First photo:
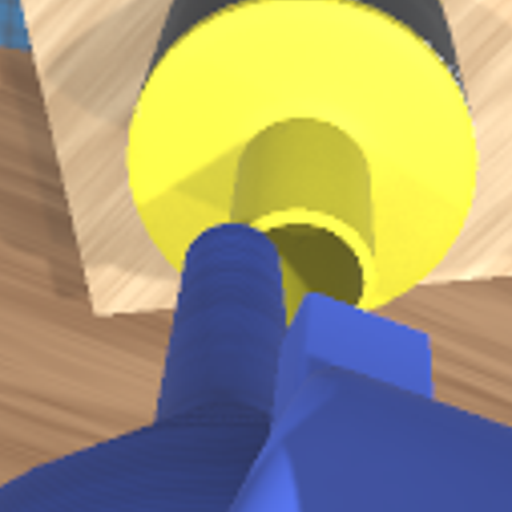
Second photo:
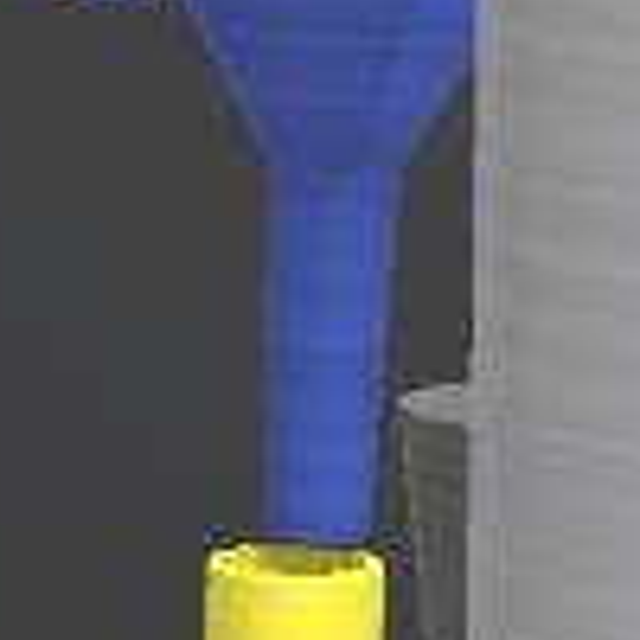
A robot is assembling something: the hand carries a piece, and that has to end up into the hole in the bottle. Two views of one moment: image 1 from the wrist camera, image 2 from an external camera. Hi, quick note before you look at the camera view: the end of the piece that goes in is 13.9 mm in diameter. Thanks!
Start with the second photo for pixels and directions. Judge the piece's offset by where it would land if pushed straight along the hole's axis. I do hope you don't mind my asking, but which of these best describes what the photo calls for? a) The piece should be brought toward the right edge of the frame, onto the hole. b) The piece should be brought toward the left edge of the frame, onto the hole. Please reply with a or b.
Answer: b
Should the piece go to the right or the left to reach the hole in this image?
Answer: The left
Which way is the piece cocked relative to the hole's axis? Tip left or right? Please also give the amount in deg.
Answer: Left, 2°
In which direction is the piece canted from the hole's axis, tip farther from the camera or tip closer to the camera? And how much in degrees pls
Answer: Farther, 3°
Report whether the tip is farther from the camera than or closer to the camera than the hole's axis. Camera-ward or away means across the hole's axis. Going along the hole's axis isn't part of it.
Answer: Farther
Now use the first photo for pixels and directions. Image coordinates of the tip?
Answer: [232, 266]
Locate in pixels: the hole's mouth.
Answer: [299, 281]
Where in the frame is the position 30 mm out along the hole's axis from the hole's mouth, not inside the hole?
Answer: [292, 429]
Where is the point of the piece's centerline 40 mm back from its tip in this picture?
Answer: [224, 472]
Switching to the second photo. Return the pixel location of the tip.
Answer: [316, 529]
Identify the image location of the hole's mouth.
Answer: [295, 561]
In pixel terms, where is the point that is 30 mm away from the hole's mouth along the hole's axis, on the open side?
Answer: [302, 277]
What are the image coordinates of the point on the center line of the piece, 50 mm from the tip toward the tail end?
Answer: [340, 62]
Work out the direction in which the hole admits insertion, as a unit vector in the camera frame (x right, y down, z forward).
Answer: [-0.02, 0.99, 0.15]
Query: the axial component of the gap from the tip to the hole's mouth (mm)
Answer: 2.0 mm
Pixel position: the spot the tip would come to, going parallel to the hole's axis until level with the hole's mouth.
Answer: [315, 548]
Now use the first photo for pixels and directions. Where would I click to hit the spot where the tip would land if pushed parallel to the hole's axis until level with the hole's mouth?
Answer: [233, 258]
